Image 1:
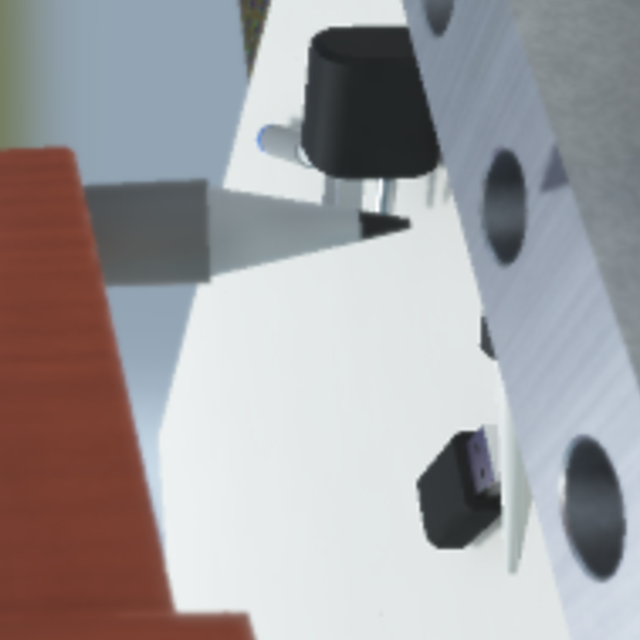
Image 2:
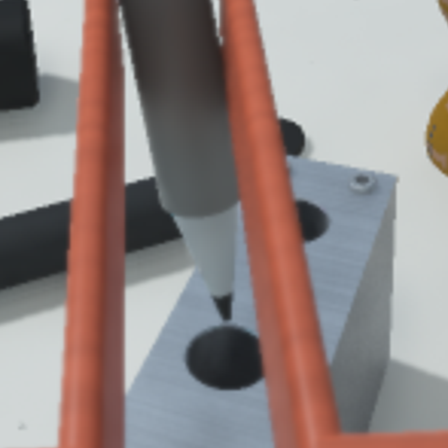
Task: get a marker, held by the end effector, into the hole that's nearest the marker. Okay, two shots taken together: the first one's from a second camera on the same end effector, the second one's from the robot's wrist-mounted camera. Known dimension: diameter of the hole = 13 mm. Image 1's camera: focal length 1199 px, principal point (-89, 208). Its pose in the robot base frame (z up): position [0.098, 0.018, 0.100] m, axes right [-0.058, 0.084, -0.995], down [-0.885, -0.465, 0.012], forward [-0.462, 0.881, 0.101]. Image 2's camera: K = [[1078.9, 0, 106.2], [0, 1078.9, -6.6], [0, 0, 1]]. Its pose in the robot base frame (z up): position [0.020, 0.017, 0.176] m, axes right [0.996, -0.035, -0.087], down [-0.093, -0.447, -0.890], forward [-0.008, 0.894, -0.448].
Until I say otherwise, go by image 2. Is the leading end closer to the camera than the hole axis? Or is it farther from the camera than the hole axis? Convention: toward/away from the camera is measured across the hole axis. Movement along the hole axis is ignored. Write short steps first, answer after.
Image 2: leading end at (226, 319), hole at (228, 356)
Image 1: leading end at (410, 223), hole at (502, 206)
Let g be the gap along the axis, d the offset away from image 2's camera, and s the offset to the right in image 2
s ≈ 0.0 mm
In image 2 it looks 5.3 mm out along the axis: 0.7 g + 0.71 d = 5.3
In image 1 it looks 9.2 mm out along the axis: 0.94 g + 0.29 d - 0.19 s = 9.2
Solving: g = 10.8 mm, d = -3.1 mm
Answer: Closer
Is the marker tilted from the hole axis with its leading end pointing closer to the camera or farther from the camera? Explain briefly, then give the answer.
If it were straight, the marker would be seen about 46° from end-on
It's seen about 53° from end-on
Its rear end leans 53 - 46 = 7° farther from the camera, so its leading end points closer to the camera
Answer: Closer
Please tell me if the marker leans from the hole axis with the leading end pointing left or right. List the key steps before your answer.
Leading end at (226, 319)
50 mm back along its center line: (167, 12)
If it were straight, that would be at (212, 27)
The difference has a component of 44.7 px left
At about 7.6 px/mm, that's 44.7 / 7.6 = 5.9 mm
Its rear end leans asin(5.9 / 50) = 7° that way, so its leading end points right
Answer: Right
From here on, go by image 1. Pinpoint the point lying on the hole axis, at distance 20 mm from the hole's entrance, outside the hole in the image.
(319, 208)
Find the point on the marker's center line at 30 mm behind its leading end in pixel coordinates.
(136, 234)
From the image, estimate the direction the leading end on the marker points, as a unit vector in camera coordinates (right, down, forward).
[0.96, -0.04, -0.26]
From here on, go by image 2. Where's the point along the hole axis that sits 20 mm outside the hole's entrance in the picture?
(223, 257)
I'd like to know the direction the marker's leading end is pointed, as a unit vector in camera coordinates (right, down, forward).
[0.20, 0.93, 0.32]
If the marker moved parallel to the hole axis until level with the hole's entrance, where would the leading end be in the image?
(229, 372)
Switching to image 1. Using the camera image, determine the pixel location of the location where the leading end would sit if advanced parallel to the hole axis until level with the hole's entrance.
(512, 222)
